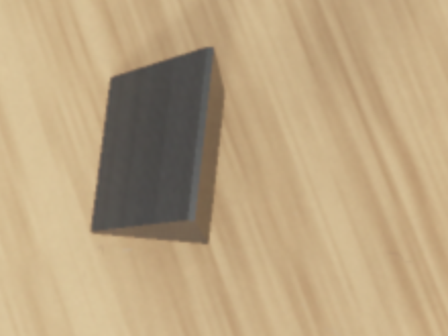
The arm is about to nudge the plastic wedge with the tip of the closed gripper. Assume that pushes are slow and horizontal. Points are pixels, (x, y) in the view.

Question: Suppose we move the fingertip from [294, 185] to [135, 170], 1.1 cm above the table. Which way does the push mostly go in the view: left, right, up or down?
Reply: left

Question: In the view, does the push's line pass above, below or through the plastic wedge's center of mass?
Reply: Below it

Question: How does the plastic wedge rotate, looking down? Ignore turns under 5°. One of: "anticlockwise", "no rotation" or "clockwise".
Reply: clockwise
